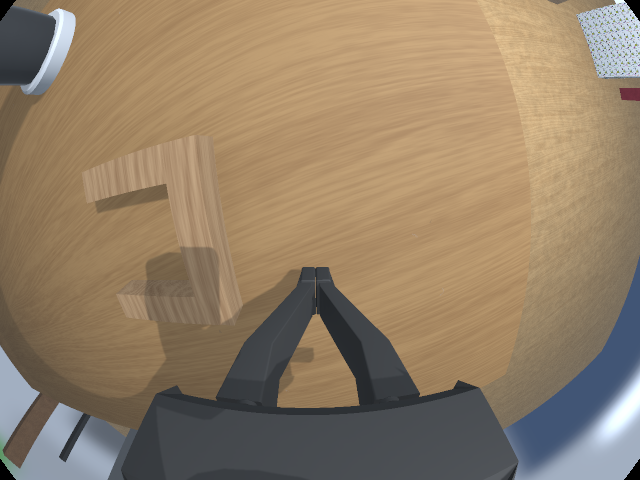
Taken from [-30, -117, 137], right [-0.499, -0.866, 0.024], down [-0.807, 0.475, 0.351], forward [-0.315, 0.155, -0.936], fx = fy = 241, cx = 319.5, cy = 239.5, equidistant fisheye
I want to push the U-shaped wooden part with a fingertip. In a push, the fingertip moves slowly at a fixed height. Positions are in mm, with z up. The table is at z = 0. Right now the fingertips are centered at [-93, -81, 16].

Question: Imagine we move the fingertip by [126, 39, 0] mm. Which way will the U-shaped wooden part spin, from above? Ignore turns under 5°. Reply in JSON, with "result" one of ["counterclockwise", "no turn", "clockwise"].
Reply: {"result": "counterclockwise"}
